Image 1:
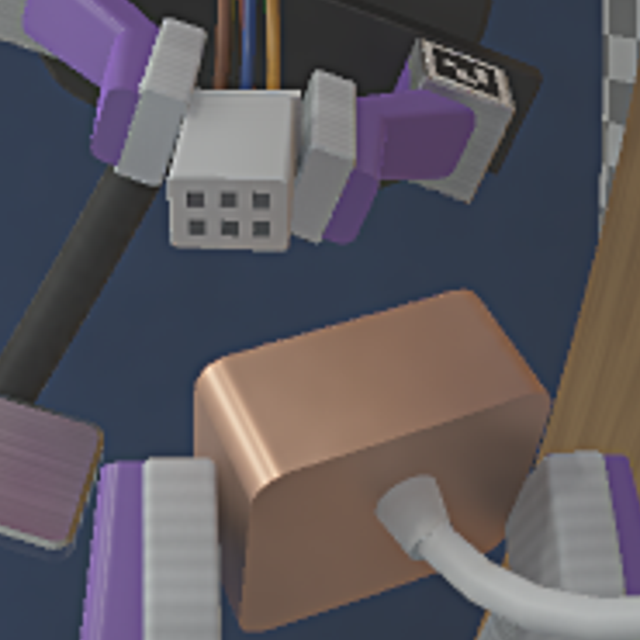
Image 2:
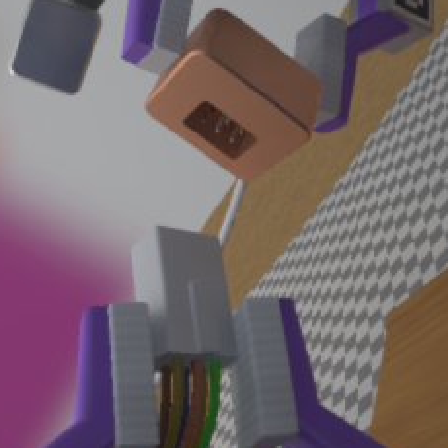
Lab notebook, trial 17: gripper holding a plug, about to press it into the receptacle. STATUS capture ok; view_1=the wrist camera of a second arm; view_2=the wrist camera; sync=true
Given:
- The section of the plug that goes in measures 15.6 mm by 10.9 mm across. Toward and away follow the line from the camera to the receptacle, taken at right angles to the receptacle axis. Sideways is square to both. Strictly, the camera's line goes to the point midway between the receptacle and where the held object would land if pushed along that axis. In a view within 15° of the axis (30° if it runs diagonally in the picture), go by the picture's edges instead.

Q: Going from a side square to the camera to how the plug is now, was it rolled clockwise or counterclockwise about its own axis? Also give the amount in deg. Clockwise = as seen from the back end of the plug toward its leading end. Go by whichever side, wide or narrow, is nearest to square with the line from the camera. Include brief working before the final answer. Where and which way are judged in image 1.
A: Across its leading end, its midline runs from x=168, y=212 to x=289, y=216
Square to the camera, that would run from x=169, y=203 to x=288, y=225
So it's rolled about 10° clockwise
So: 10 degrees clockwise
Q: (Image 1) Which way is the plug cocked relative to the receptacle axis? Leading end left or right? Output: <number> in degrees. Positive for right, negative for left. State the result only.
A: -20
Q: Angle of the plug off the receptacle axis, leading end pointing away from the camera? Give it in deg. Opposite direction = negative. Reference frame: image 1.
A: -22
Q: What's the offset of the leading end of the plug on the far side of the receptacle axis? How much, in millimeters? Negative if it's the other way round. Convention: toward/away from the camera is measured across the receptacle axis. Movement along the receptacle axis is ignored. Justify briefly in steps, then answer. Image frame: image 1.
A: Image 1: leading end at x=228, y=214, receptacle at x=341, y=387
Image 2: leading end at x=175, y=242, receptacle at x=220, y=131
Let g be the gap along the axis, d the offset away from image 1's camera, and s the offset to the right in image 1
s ≈ -0.9 mm
In image 1 it looks 26.4 mm out along the axis: 0.82 g - 0.57 d = 26.4
In image 2 it looks 0.8 mm across the axis (right is positive): 0.68 d + 0.74 s = 0.8
Solving: g = 33.7 mm, d = 2.2 mm
So: 2.2
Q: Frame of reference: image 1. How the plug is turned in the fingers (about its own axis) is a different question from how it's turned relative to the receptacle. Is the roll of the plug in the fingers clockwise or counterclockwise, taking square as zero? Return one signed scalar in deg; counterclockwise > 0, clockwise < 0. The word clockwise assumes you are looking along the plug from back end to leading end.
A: -20
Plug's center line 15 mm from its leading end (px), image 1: x=238, y=159
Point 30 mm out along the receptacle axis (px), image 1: x=239, y=218
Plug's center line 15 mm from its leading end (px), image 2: x=184, y=311
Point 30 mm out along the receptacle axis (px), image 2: x=175, y=232
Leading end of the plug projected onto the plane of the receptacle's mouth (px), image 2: x=225, y=126
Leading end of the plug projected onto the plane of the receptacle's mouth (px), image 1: x=340, y=401
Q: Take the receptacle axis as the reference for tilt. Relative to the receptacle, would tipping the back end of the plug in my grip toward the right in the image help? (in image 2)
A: No
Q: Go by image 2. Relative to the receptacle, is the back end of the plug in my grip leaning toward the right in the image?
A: Yes
